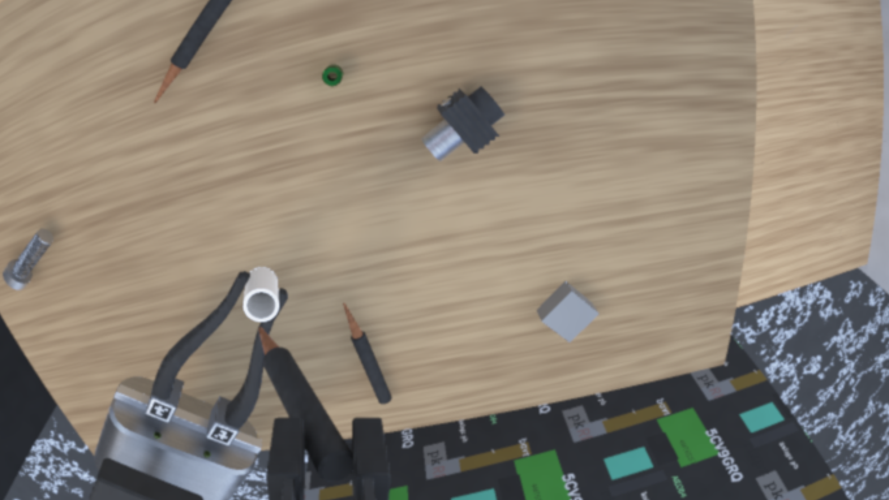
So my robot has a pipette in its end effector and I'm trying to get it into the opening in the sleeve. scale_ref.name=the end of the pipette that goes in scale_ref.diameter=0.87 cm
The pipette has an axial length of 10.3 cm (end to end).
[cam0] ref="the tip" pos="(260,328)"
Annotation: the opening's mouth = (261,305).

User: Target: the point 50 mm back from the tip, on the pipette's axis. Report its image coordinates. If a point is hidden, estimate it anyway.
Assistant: (289,382)
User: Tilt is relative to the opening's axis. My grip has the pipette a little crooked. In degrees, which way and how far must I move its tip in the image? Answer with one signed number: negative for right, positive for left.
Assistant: -13°
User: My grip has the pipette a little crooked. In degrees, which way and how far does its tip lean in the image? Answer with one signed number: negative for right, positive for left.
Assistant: 13°
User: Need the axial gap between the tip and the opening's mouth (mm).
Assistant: 17 mm
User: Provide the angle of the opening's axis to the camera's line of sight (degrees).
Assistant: 23 degrees
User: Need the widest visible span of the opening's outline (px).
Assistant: 29 px
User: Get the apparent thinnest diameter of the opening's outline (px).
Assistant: 27 px
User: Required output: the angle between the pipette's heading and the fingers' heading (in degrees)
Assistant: 19 degrees
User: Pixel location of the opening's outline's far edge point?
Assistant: (260,318)
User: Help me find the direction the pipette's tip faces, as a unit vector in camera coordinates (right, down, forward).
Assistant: [-0.37, -0.43, 0.82]
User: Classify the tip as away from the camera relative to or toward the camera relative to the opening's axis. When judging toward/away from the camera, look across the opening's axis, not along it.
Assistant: away
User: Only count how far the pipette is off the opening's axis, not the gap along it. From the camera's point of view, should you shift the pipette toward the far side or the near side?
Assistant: The near side
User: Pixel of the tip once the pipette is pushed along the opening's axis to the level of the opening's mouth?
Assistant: (260,313)
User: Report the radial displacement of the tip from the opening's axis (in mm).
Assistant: 4 mm
